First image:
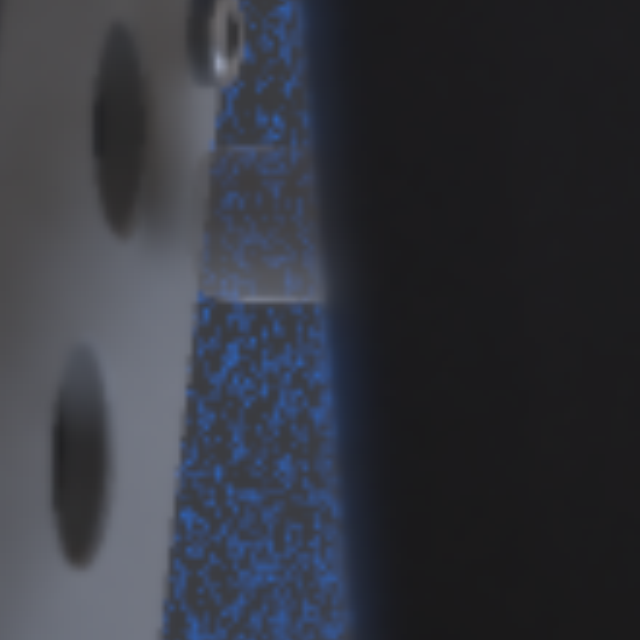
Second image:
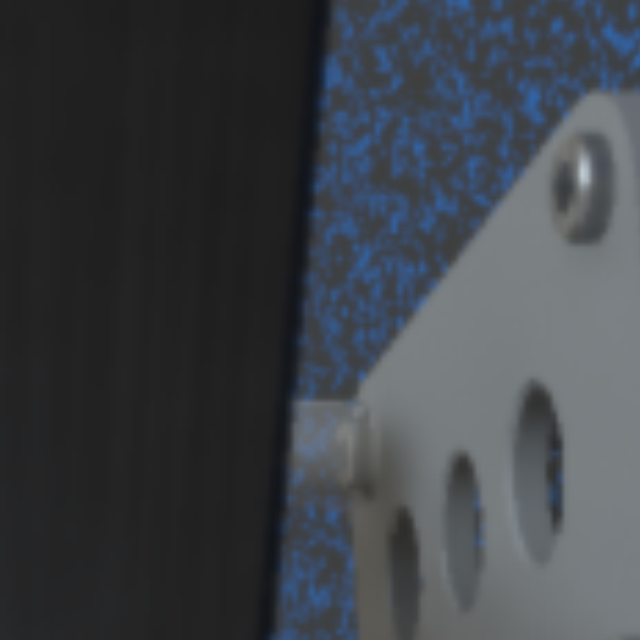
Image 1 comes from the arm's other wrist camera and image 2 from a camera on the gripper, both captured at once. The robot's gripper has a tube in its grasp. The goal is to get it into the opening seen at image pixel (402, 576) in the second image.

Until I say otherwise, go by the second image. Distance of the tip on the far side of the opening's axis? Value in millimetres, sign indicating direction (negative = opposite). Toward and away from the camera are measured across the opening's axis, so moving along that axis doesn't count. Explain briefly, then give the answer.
The second image: tip at (368, 453), opening at (402, 576)
The first image: tip at (208, 222), opening at (124, 127)
Let g be the gap along the axis, d the offset away from the second image's camera, and s the offset downward in the second image
s ≈ -9.2 mm
In the second image it looks 2.3 mm out along the axis: 0.97 g + 0.24 d + 0.01 s = 2.3
In the first image it looks 4.8 mm across the axis (down is positive): -0.82 d - 0.57 s = 4.8
Solving: g = 2.3 mm, d = 0.5 mm
Answer: 0.5
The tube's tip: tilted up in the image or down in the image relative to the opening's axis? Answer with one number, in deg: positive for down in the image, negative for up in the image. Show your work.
Tip at (368, 453)
10 mm back along its center line: (237, 457)
If it were straight, that would be at (237, 454)
The difference has a component of 3.0 px down in the image
At about 13.48 px/mm, that's 3.0 / 13.48 = 0.2 mm
Its back end leans asin(0.2 / 10) = 1° that way, so its tip points up in the image
Answer: -1
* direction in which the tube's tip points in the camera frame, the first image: [-1.00, -0.03, 0.00]
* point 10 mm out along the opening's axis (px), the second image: (270, 578)
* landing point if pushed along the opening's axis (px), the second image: (398, 453)
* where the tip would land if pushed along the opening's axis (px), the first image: (164, 221)
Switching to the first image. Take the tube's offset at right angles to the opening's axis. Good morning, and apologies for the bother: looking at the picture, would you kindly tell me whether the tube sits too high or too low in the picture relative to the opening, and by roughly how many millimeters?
Too low, by 4.7 mm
